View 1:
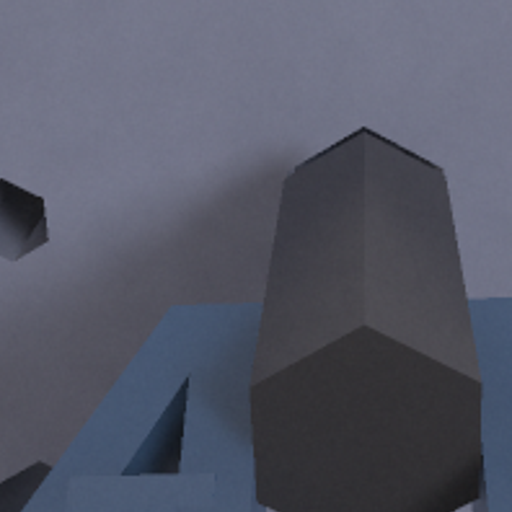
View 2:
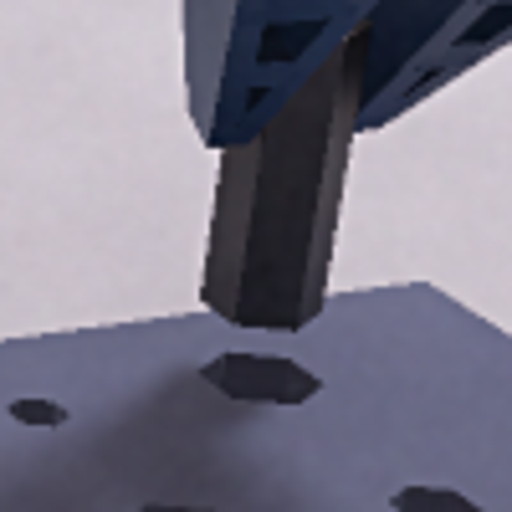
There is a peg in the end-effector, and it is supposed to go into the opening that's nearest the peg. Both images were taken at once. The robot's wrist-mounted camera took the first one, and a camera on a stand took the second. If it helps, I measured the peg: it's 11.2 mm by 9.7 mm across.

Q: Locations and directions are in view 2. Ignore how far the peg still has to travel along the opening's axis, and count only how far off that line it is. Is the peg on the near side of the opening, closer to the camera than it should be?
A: No

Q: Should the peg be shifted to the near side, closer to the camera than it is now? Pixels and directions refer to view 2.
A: Yes

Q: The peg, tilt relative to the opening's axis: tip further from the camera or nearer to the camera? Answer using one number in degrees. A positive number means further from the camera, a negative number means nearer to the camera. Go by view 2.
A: 1

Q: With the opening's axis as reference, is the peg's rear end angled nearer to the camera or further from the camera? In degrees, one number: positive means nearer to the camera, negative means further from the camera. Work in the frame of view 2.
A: 1
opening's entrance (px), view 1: (365, 213)
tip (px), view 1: (365, 221)
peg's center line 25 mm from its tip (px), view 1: (366, 416)
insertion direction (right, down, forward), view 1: [-0.01, -0.40, 0.91]
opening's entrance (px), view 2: (261, 378)
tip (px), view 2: (260, 305)
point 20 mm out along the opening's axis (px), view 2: (294, 172)
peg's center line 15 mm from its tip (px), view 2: (285, 151)
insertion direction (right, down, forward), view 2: [-0.09, 0.89, 0.45]
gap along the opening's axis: 6 mm
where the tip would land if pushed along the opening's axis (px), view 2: (250, 370)
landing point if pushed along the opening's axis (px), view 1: (365, 188)

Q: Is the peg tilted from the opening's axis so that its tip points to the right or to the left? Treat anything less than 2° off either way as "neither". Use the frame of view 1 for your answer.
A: neither
